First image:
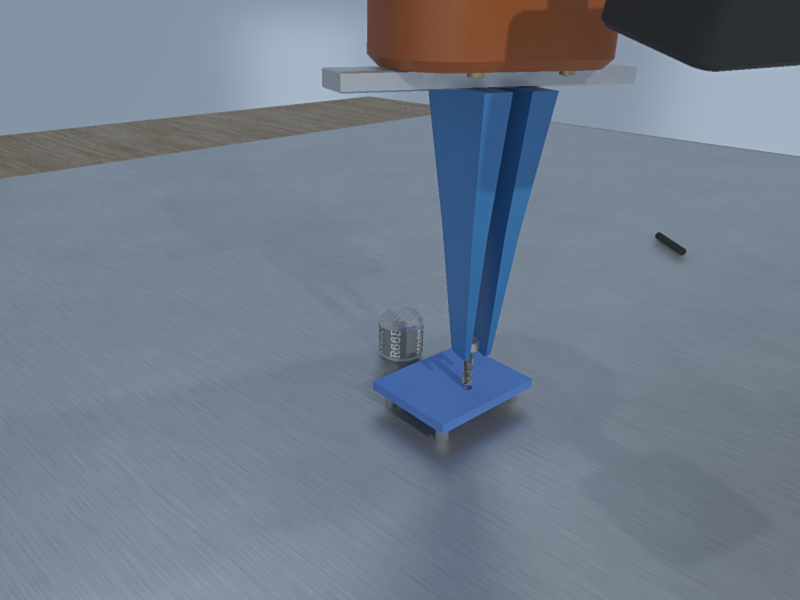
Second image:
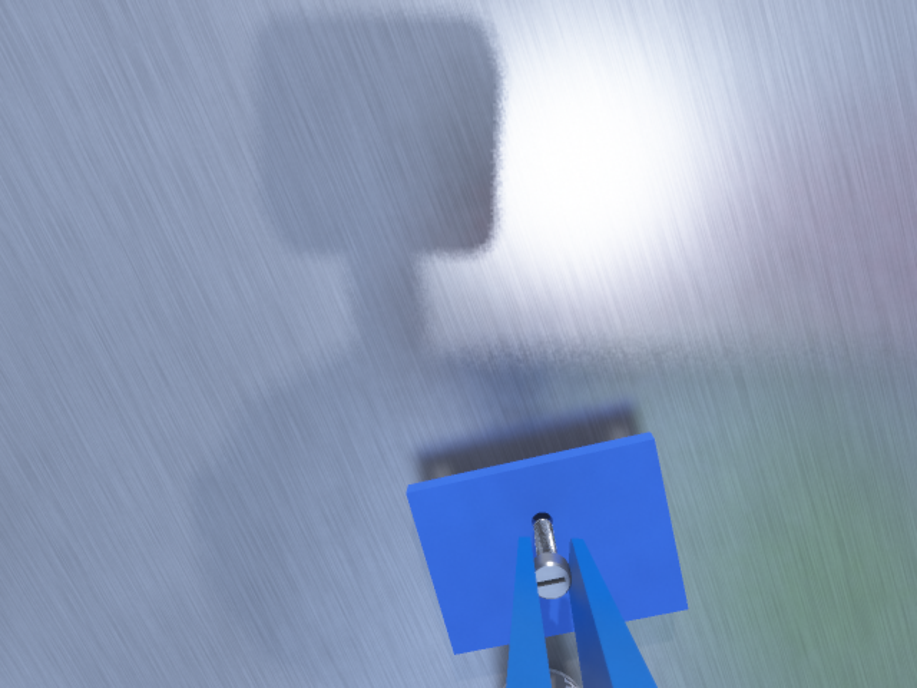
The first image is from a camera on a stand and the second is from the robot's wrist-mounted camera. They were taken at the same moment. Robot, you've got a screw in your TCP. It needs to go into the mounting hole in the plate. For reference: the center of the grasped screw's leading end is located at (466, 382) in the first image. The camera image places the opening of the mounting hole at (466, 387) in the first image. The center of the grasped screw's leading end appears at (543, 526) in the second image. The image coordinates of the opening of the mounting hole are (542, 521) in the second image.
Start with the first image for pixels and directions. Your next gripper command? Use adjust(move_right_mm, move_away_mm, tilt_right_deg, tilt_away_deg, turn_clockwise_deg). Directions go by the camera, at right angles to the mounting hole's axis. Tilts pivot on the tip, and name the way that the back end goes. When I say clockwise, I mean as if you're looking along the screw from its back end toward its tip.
adjust(0.0, 0.0, 0, 0, 0)
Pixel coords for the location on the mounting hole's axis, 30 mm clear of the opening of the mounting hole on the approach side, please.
(471, 320)
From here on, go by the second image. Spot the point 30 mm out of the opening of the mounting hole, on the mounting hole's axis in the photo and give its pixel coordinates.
(555, 612)
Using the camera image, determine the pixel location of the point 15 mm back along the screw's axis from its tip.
(548, 568)
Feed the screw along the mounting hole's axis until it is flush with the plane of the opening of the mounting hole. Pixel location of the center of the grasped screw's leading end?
(542, 521)
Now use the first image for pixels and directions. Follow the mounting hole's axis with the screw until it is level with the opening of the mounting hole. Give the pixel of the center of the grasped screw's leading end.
(466, 387)
